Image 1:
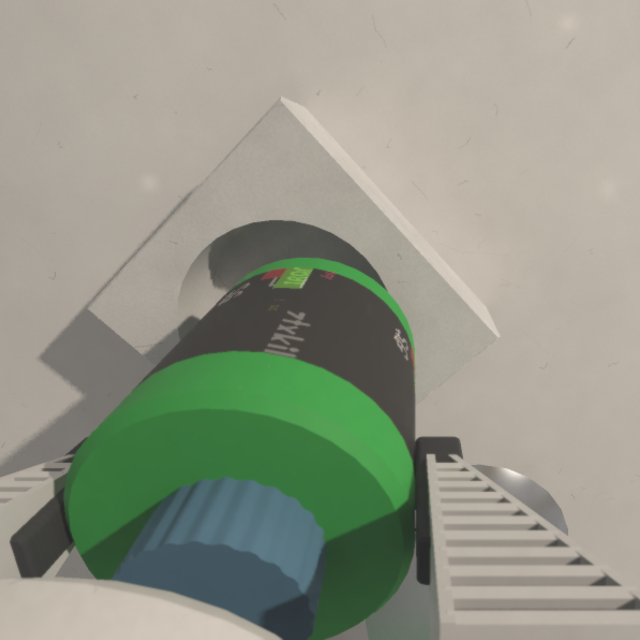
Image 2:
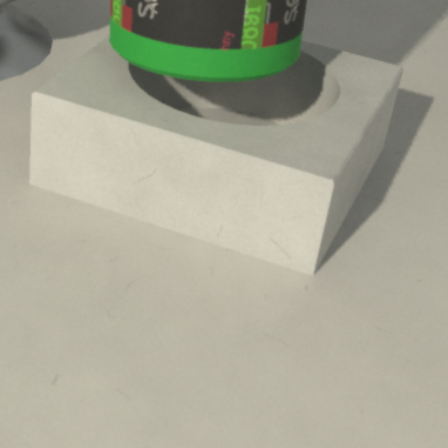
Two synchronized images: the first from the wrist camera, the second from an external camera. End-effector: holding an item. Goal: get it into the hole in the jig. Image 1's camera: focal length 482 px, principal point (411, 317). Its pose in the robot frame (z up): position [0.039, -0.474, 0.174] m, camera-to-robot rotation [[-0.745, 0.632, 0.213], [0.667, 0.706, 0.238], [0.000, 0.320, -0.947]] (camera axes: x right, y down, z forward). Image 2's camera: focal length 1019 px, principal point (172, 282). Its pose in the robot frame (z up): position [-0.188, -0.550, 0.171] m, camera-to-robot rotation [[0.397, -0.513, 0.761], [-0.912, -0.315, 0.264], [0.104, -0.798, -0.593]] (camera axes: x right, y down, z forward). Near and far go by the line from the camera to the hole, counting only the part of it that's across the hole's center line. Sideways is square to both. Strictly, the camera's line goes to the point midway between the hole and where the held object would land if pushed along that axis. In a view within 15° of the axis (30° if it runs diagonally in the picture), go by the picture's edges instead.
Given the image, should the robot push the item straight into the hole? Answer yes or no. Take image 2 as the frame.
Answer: No. Swing the item's tail end 2.6° right and 5.0° towards the camera, pivoting on its leading end. Move the item 10.7 mm right. Then guide it straight in.
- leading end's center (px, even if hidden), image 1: (315, 351)
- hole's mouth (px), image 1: (287, 330)
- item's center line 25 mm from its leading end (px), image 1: (297, 398)
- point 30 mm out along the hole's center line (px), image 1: (258, 371)
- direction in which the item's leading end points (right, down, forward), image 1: [0.00, -0.41, 0.91]
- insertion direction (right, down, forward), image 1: [0.00, -0.32, 0.95]
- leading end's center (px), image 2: (203, 50)
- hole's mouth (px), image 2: (234, 74)
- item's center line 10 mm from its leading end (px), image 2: (206, 18)
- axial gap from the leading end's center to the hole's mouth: 7.4 mm
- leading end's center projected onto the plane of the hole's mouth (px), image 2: (201, 71)
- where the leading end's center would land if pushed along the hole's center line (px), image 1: (319, 342)
